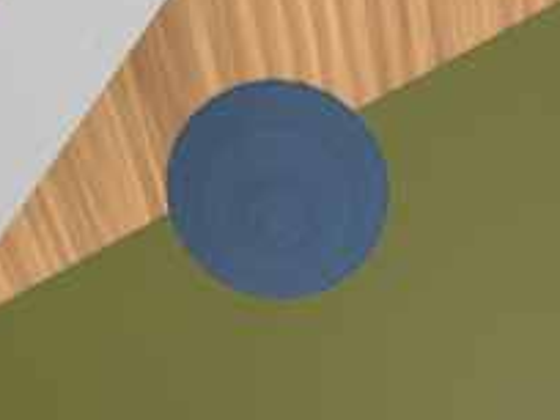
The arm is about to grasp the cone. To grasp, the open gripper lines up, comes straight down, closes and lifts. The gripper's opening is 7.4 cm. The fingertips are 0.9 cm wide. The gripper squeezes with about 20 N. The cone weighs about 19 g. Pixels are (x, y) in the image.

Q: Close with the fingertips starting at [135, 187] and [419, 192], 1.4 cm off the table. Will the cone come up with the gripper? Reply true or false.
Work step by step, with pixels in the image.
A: Way in: clear.
The fingers overlap it by 0.5 cm from their tips.
They meet a corner or a slope.
That's too steep for friction to hold.
Answer: false
